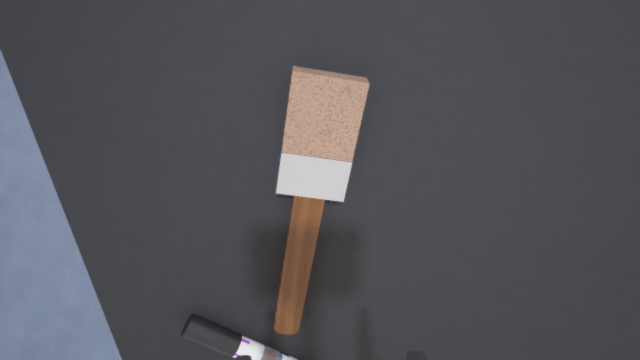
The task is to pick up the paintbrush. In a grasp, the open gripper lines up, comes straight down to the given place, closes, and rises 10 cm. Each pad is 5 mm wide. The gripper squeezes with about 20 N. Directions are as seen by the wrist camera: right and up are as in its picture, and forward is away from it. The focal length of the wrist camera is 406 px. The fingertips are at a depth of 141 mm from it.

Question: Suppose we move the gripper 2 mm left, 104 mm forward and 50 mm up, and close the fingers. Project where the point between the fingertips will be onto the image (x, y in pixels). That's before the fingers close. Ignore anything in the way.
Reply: (321, 200)

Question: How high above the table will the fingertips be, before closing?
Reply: 7 mm

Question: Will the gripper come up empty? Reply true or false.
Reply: false
